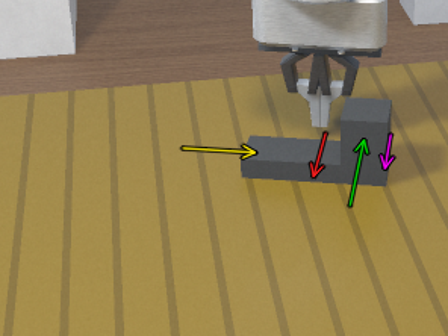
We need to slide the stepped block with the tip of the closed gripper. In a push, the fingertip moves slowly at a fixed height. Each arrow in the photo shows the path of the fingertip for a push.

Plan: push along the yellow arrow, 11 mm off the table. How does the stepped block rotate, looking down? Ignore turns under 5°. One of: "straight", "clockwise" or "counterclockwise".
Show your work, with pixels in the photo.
The push goes from (182, 148) to (254, 152).
In the photo, it goes mostly right.
The center of mass is at (337, 148). Projected to the push's height, it's at (337, 157).
The push's line passes through the center of mass.
Pushing right, through the center of mass, slides it with almost no turn.
Answer: straight
